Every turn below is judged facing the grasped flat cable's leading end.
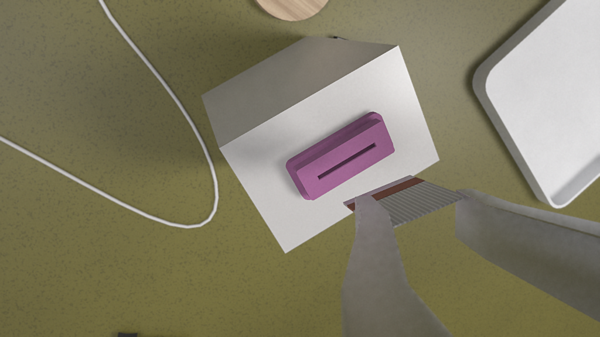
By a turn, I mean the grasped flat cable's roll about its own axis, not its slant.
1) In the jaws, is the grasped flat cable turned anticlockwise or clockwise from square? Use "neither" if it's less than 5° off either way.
Clockwise
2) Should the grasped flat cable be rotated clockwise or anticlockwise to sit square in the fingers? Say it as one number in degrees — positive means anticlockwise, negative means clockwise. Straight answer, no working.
16.5
